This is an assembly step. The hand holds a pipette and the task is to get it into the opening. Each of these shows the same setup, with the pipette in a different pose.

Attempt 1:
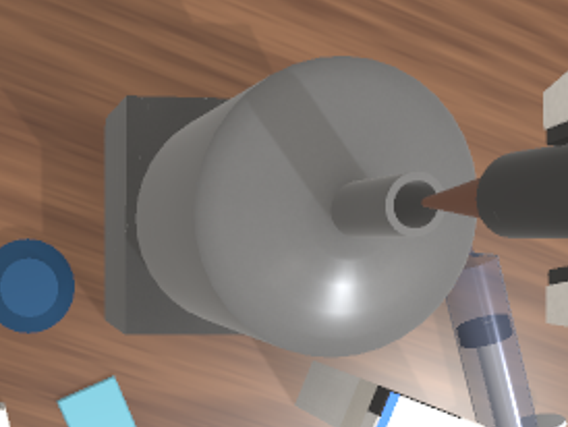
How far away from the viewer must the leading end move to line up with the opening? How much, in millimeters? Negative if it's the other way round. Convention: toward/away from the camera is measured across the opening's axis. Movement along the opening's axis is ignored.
3
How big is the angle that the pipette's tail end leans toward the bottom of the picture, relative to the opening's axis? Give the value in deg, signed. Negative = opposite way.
0
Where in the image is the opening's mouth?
(415, 204)

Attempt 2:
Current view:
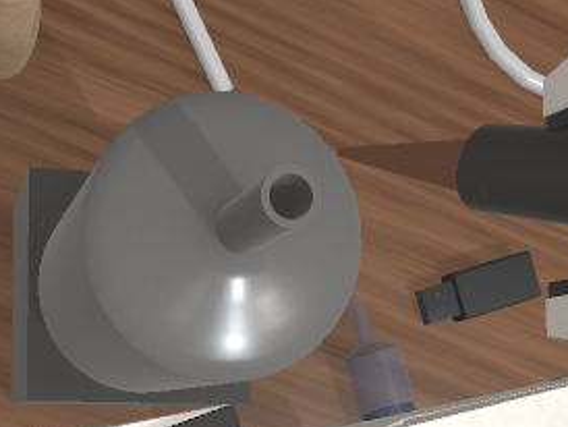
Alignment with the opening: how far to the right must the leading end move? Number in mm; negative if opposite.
0
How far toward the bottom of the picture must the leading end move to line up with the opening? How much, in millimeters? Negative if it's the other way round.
2
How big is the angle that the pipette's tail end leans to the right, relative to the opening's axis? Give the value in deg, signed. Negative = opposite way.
20
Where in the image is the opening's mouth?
(291, 196)

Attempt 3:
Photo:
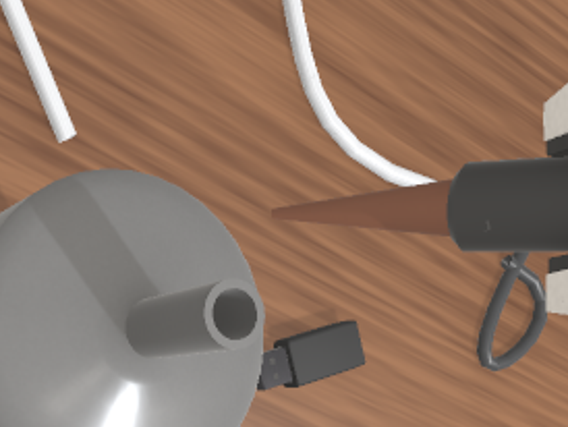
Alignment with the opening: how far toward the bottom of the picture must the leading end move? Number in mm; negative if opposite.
12
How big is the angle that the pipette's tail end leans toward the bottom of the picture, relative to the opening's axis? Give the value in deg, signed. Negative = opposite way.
12
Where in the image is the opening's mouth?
(235, 314)

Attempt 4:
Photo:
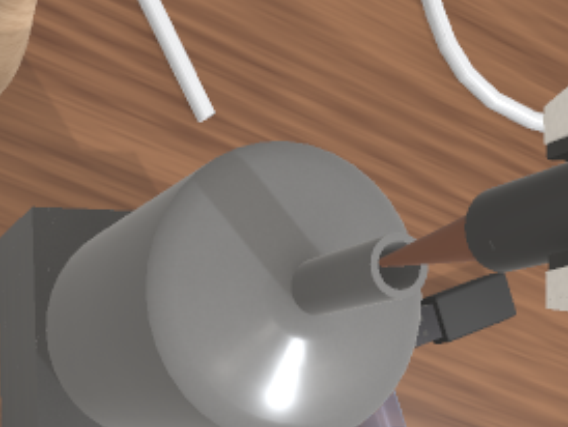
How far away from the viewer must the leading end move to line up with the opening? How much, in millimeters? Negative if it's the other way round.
5
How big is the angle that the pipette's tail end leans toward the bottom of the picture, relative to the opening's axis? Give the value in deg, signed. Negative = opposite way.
0
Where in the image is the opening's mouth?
(399, 265)

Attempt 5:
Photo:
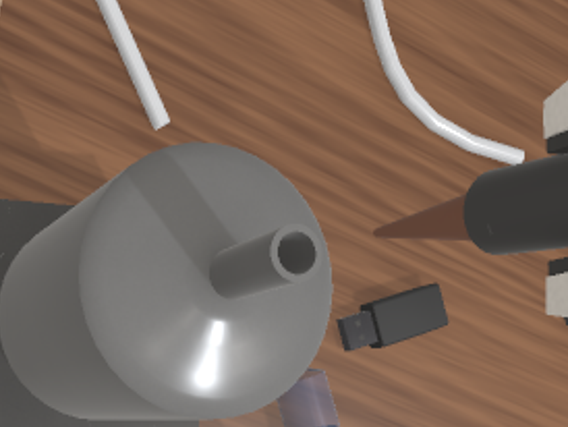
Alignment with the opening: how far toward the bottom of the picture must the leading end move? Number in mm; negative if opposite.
-1
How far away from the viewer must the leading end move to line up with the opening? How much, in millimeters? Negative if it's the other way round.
2
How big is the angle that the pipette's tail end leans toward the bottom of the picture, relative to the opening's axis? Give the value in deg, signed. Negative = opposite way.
5
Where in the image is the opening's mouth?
(296, 252)

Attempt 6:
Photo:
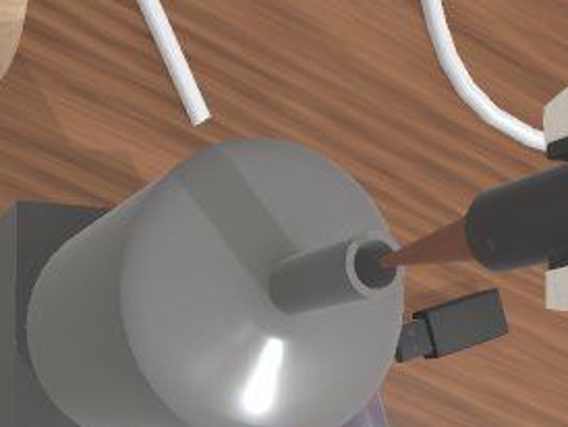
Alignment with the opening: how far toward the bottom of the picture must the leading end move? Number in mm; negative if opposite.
0
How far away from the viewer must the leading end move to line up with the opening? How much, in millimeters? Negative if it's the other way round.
0
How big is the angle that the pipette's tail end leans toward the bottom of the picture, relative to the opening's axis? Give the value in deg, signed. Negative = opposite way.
0
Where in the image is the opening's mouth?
(375, 264)

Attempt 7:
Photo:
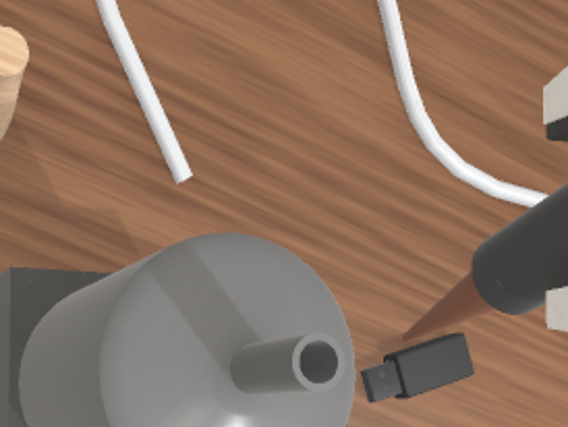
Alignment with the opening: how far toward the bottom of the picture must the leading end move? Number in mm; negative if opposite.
2
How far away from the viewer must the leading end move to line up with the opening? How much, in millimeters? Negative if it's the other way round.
-1
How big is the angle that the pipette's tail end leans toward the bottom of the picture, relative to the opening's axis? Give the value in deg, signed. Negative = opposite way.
-13
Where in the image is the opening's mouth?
(318, 362)

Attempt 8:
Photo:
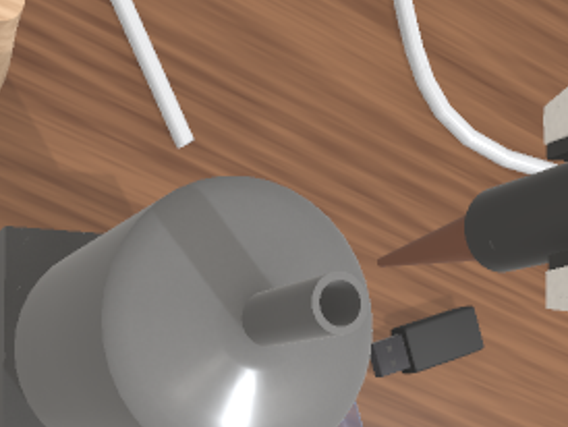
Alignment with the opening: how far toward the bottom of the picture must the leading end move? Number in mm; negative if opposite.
4
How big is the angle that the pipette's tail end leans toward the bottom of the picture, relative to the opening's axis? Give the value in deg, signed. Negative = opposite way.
0
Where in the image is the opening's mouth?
(340, 303)
